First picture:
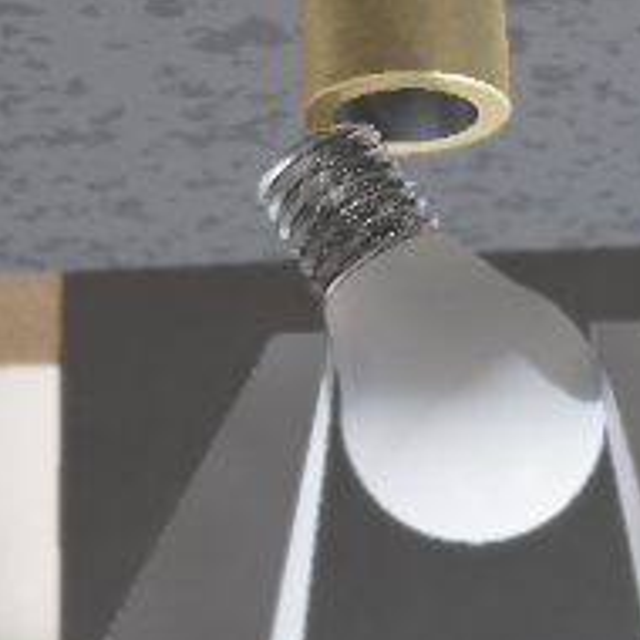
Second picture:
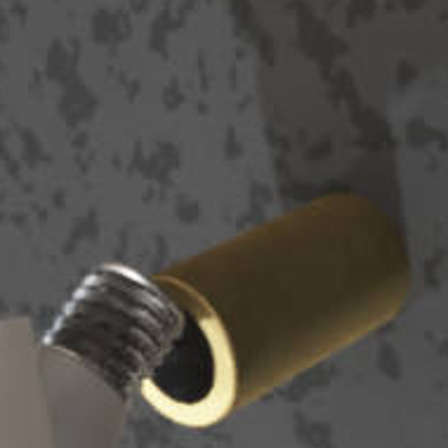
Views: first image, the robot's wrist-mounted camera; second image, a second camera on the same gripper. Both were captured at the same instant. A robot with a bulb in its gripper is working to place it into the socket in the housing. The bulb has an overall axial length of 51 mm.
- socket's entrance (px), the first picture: (405, 117)
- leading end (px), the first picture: (314, 161)
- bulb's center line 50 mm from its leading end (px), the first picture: (540, 512)
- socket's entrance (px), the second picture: (173, 353)
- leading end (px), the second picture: (139, 297)
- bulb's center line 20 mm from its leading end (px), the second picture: (67, 400)
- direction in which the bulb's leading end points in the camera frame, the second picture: [0.56, -0.79, 0.26]
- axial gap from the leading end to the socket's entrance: 5.0 mm
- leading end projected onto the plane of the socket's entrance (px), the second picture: (162, 286)
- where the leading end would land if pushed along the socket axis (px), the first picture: (314, 122)

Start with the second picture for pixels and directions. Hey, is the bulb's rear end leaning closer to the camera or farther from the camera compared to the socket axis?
farther

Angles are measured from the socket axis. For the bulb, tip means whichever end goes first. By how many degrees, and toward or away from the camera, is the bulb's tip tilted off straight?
13 degrees, toward the camera.

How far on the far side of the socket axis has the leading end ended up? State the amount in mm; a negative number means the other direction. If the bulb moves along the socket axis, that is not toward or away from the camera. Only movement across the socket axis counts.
-4.7

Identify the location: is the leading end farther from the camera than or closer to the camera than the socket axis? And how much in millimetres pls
closer, 4.7 mm

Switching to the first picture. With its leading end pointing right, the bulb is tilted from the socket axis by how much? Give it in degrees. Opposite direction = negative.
-30

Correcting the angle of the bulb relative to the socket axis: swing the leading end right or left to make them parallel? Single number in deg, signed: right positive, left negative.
30
